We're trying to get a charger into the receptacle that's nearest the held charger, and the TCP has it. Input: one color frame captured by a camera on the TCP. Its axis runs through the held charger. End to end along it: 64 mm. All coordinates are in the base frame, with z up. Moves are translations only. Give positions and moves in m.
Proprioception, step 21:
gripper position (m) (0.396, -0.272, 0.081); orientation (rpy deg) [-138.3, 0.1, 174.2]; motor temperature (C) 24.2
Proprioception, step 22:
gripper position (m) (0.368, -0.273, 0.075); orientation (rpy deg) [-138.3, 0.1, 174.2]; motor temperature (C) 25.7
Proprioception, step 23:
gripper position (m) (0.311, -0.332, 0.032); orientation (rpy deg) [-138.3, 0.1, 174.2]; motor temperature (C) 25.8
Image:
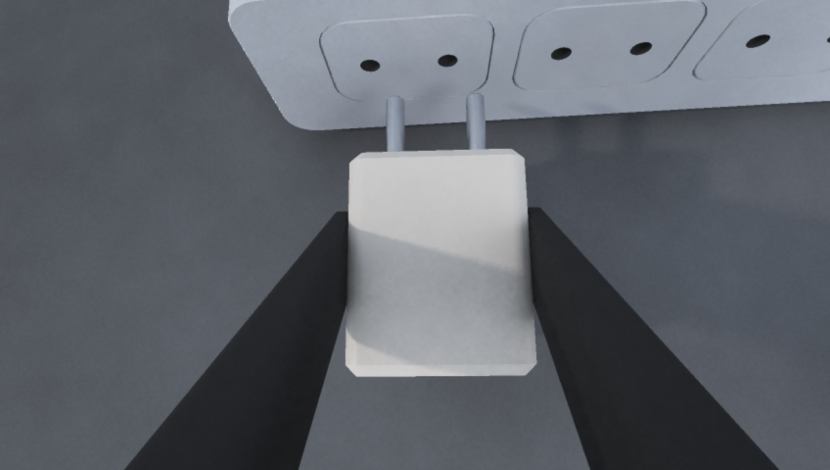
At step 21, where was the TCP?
(0.396, -0.272, 0.081)
